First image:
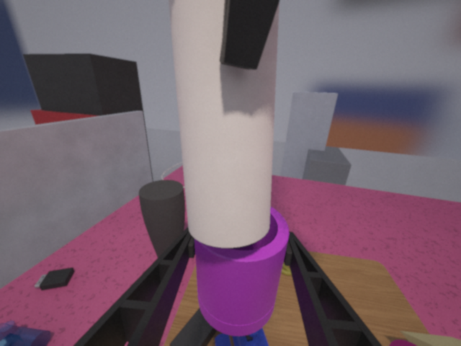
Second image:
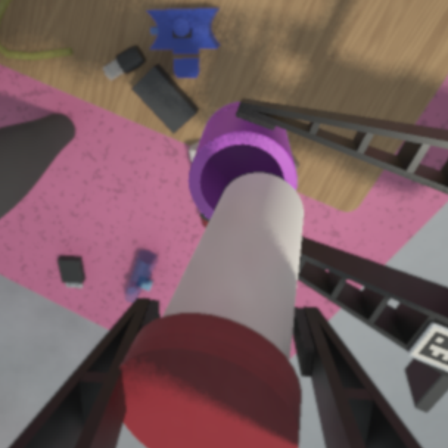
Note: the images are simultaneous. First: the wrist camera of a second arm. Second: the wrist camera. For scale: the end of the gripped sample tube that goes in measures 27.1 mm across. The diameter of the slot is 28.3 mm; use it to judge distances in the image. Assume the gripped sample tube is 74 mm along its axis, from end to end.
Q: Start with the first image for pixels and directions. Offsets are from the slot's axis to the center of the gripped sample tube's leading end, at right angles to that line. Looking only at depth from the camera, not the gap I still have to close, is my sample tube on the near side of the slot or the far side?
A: It's on the near side.
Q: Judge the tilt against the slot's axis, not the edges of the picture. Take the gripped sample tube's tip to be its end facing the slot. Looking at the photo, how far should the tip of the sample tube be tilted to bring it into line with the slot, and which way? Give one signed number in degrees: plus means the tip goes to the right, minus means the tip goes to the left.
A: -3°
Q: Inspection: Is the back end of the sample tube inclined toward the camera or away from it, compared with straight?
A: The back end is inclined 8° away from the camera.
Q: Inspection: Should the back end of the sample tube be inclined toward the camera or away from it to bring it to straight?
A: The back end should be inclined 8° toward the camera.
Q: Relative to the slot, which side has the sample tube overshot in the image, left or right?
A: Left
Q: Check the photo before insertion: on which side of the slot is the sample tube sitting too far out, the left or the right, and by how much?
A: The left, 4 mm
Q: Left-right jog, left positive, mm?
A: -4 mm
